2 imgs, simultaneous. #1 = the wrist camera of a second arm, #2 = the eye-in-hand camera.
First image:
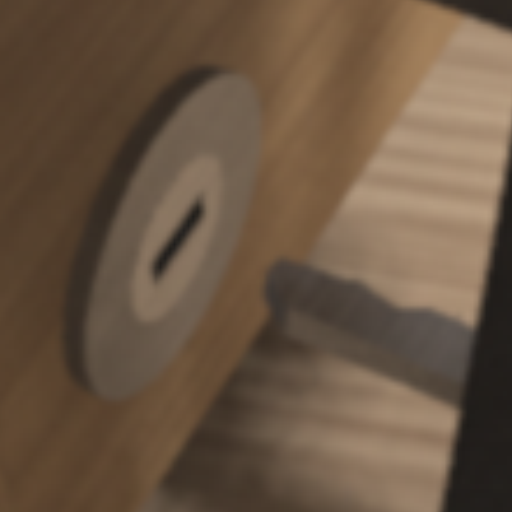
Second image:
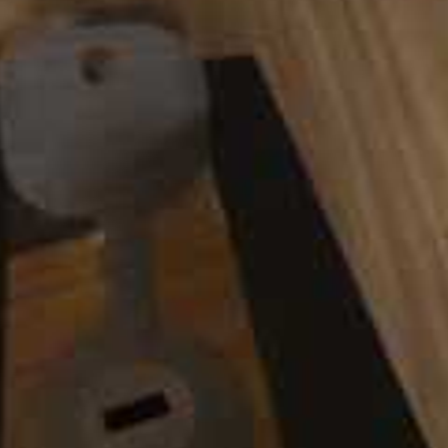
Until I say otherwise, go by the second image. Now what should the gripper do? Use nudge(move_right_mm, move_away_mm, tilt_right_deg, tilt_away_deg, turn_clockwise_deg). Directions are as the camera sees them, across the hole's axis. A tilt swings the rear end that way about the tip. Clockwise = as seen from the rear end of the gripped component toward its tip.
nudge(0.0, 0.0, 0, 0, -14)
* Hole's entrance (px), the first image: (177, 238)
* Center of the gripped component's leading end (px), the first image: (270, 277)
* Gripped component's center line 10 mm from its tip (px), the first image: (399, 332)
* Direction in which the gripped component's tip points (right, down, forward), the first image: [-0.86, -0.40, 0.32]
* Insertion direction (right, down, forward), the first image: [-0.86, -0.40, 0.32]
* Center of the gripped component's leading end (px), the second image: (130, 355)
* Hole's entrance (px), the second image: (136, 412)
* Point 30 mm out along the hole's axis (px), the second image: (110, 167)
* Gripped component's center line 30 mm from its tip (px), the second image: (102, 101)
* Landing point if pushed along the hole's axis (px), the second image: (136, 413)
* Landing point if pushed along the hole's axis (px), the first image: (177, 238)
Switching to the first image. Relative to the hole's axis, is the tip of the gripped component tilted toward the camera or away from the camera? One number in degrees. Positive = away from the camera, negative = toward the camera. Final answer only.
0
